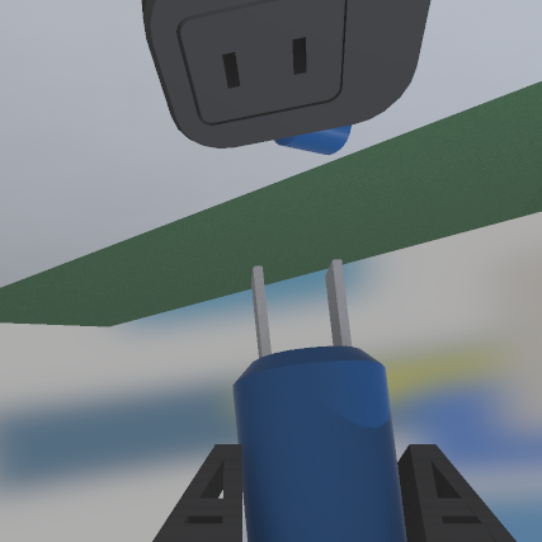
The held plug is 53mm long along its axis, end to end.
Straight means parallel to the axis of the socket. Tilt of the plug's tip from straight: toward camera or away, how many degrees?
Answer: Toward, 7°
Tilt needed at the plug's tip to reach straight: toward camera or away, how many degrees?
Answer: Away, 7°
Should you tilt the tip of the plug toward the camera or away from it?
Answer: away
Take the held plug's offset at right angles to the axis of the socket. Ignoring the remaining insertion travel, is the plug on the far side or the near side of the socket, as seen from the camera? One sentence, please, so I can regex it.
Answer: It is on the near side.
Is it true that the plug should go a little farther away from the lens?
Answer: Yes
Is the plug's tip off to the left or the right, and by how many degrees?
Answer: The right, 2°
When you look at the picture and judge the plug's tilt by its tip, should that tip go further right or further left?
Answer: The tip should go further left.
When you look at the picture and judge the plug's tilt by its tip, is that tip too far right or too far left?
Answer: The tip is too far right.
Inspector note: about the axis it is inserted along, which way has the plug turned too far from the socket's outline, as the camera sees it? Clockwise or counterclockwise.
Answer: clockwise
